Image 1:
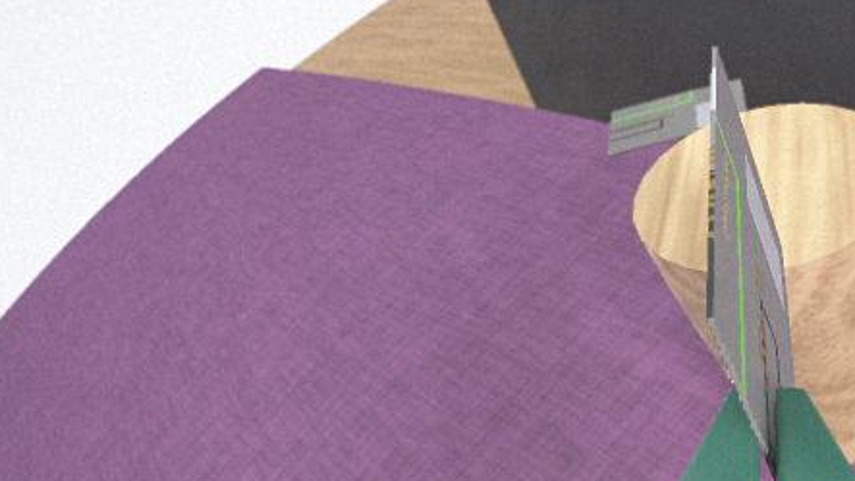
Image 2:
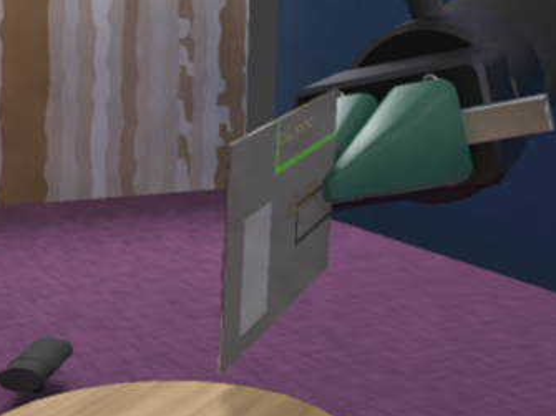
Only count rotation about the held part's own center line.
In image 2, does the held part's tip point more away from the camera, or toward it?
toward
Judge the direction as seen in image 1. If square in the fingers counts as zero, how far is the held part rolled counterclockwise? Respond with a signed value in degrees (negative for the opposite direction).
16
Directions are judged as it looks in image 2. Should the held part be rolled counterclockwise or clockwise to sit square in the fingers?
counterclockwise
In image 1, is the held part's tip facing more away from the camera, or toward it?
away
